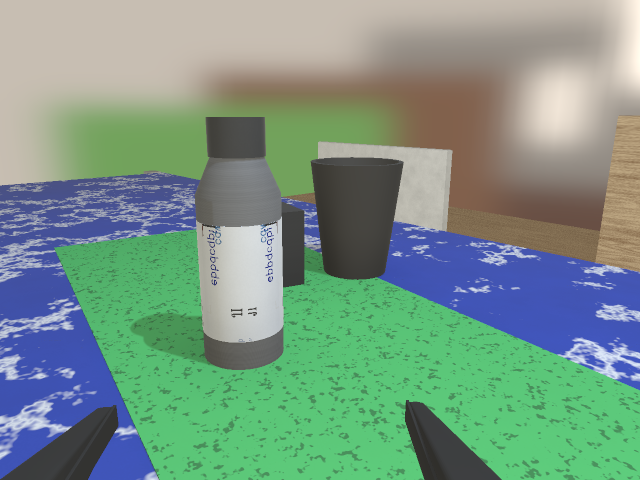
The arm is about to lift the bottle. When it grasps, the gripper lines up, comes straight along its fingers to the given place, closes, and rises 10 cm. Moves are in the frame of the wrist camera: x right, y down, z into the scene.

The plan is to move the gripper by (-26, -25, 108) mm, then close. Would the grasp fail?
Yes.

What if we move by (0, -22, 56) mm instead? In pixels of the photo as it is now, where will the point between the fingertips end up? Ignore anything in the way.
(281, 294)

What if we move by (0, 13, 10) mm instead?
(267, 451)
